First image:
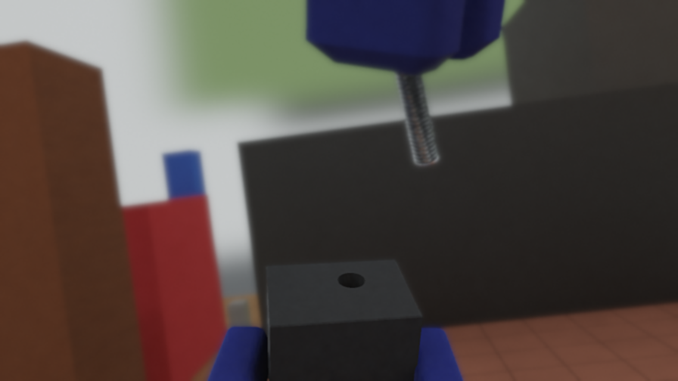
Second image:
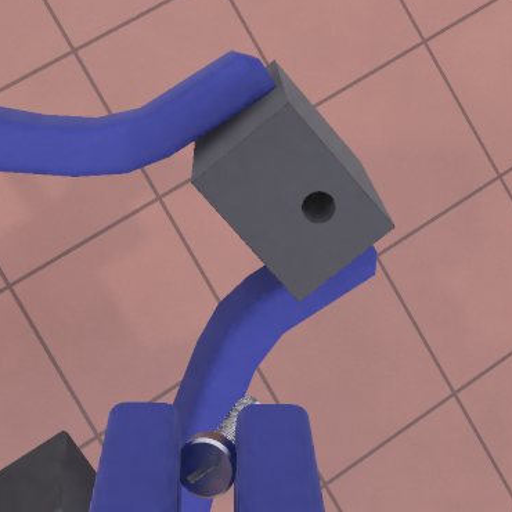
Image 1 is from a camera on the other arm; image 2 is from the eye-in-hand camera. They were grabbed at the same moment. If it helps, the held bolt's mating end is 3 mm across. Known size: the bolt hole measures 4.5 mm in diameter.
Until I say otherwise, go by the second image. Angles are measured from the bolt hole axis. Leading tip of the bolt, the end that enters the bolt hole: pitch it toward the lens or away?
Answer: Toward the lens

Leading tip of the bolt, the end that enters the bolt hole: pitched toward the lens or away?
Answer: Away

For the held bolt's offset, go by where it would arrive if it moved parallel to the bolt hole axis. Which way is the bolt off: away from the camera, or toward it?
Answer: away

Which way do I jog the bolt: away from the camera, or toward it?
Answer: toward

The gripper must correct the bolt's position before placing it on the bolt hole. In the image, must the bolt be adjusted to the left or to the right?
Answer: To the right

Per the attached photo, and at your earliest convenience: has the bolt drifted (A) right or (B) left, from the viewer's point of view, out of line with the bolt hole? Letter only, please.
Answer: B

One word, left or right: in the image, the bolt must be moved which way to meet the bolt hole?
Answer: right

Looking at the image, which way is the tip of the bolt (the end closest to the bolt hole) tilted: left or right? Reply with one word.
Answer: right

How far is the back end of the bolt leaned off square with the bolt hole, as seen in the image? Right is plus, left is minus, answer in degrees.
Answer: -12.5°
